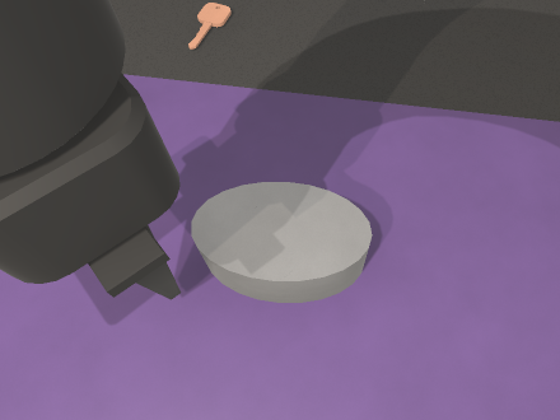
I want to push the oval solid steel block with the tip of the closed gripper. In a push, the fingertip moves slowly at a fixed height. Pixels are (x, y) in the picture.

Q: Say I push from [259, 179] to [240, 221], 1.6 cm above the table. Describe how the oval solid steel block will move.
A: It slides, and turns counterclockwise by about 25° (seen from above).

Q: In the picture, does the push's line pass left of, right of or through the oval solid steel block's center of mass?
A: Left of it

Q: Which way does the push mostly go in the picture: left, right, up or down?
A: down
